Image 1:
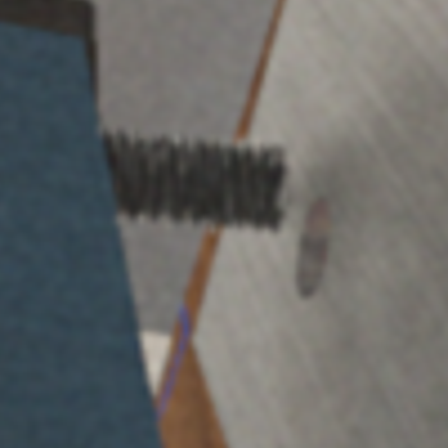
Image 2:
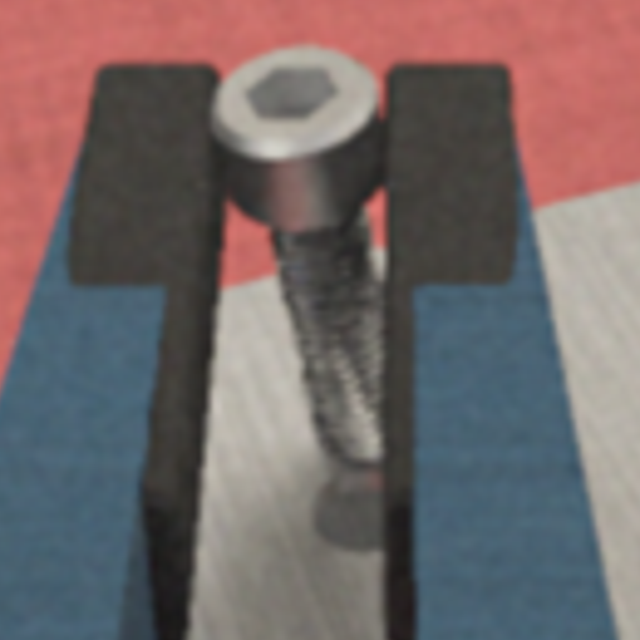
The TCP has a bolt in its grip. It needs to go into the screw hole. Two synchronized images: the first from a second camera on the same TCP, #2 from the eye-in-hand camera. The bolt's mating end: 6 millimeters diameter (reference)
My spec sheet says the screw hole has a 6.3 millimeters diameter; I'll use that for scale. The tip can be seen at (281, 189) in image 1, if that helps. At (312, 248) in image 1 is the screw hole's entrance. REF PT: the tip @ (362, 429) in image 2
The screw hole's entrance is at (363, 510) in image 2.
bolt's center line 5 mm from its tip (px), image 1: (202, 182)
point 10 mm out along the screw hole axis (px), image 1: (152, 218)
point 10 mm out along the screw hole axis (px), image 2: (361, 390)
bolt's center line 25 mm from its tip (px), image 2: (294, 109)
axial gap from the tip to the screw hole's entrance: 1.4 mm
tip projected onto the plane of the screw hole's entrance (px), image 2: (362, 446)
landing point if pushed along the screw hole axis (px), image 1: (303, 193)
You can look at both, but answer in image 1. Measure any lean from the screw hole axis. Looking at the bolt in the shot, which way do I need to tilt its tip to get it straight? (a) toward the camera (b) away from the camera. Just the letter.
b
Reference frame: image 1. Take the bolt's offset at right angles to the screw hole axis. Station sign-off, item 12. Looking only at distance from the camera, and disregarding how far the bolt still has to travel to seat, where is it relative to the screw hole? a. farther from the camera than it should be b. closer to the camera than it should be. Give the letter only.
a
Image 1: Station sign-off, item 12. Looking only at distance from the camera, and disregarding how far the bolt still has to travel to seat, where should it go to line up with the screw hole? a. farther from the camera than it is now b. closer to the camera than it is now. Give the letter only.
b
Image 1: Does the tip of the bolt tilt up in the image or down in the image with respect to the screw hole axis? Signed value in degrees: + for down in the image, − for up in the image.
-5.7
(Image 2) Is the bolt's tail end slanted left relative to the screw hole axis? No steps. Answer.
yes
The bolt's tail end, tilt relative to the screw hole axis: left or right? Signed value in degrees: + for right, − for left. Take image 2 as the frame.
-7.7
